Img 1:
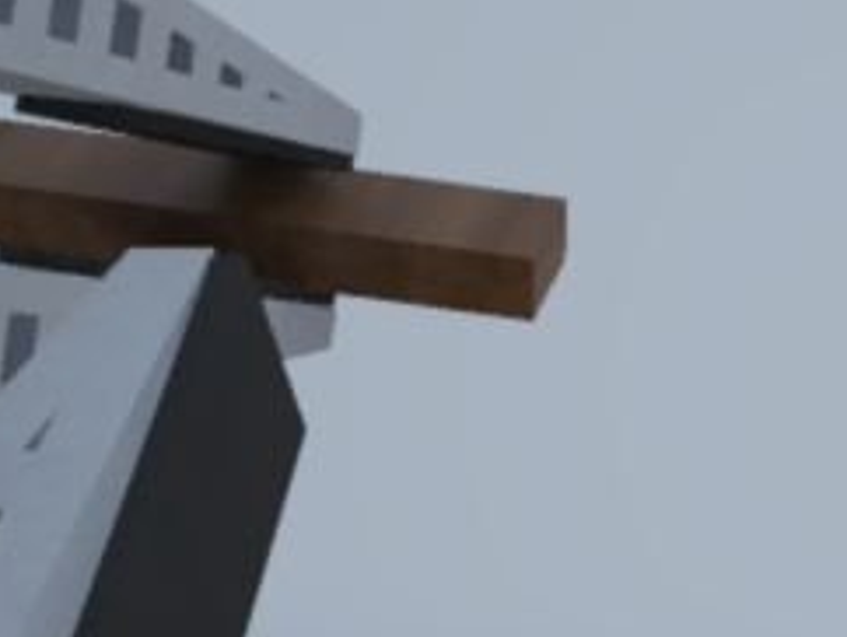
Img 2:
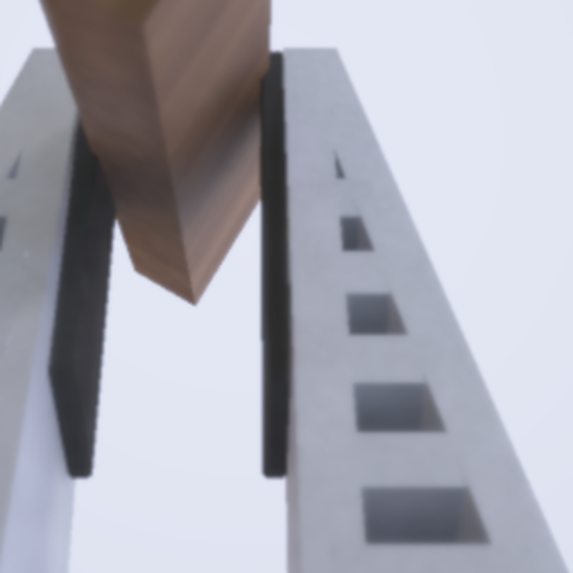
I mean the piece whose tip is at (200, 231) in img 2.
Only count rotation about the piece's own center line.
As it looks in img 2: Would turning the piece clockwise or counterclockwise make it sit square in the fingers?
Counterclockwise
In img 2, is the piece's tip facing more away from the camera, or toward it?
Away
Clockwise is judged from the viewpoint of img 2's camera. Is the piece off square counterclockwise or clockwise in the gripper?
Clockwise
